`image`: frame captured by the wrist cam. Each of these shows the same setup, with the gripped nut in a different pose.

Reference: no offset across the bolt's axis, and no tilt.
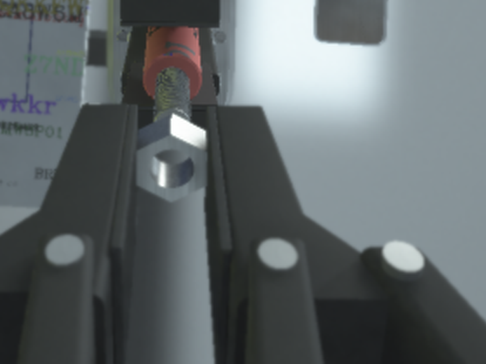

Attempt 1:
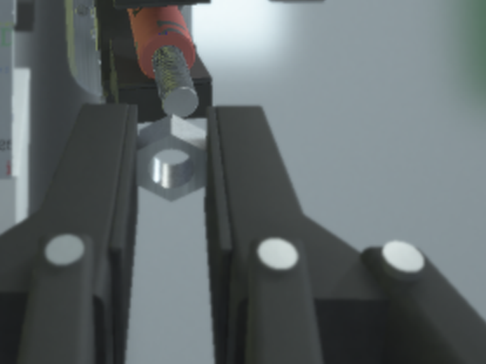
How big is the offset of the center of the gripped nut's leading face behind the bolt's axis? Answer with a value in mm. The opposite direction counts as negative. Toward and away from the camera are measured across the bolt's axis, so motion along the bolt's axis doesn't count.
1

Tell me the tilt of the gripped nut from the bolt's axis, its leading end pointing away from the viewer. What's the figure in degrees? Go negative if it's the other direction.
6
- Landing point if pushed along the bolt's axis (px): (163, 110)
